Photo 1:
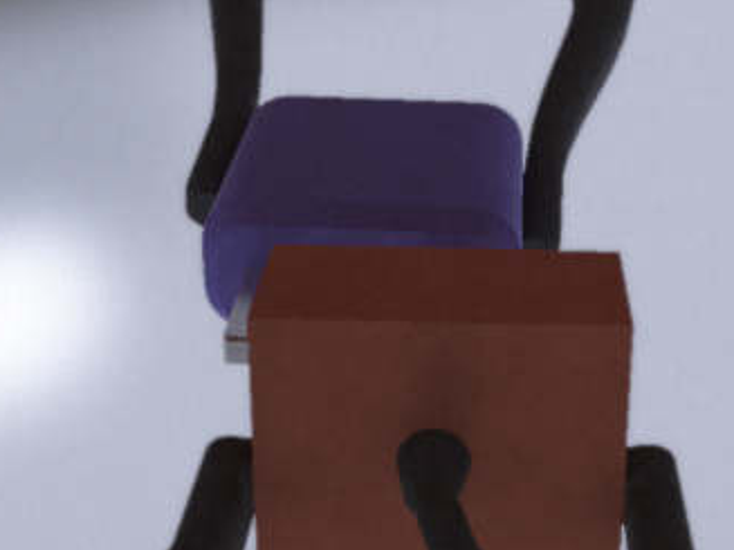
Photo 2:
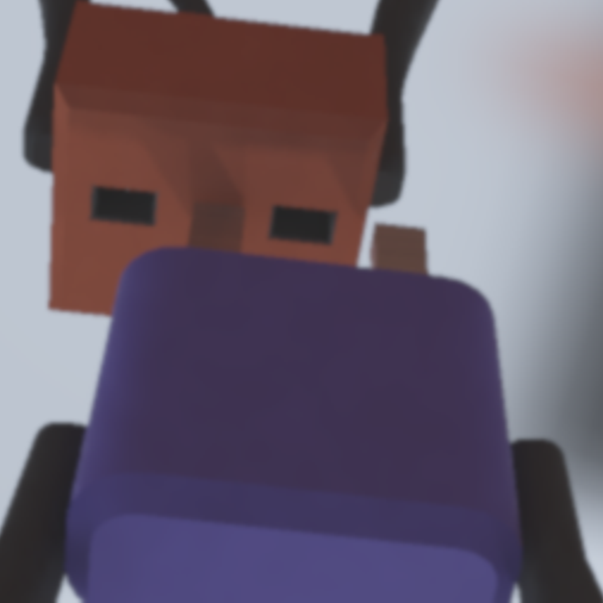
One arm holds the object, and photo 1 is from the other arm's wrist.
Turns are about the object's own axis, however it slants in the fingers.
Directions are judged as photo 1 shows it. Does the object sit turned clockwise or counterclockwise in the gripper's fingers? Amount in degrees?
6° counterclockwise
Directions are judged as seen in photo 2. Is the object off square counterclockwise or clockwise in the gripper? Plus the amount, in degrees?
6° clockwise
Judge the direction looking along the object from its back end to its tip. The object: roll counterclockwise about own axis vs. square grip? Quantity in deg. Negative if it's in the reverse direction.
-6
